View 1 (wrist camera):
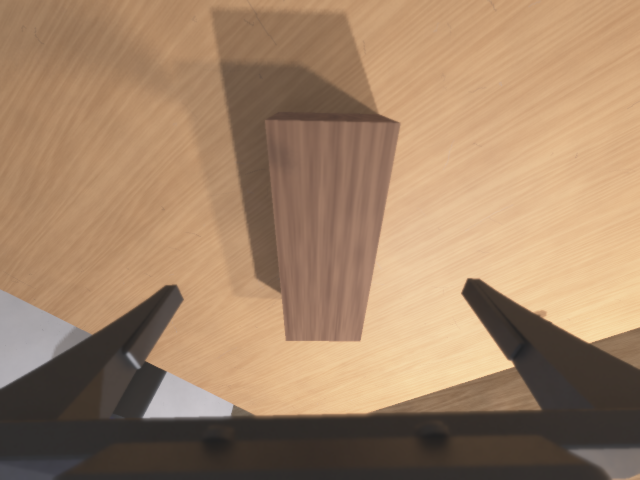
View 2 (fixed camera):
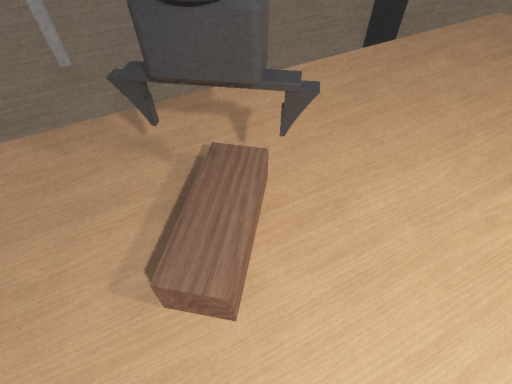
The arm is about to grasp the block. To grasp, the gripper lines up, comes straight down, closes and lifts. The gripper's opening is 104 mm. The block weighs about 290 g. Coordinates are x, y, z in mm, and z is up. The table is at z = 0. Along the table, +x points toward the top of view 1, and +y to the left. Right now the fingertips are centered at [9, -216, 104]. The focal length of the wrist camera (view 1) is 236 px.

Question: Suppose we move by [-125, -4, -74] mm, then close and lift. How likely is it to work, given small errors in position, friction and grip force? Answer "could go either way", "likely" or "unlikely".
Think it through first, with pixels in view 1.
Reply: Open fingertips: [267, 332] and [381, 329]
Their height above the table: 30 mm
Way in: clear.
Between the pads: nothing. They close 3 mm to the side of it.
Answer: unlikely
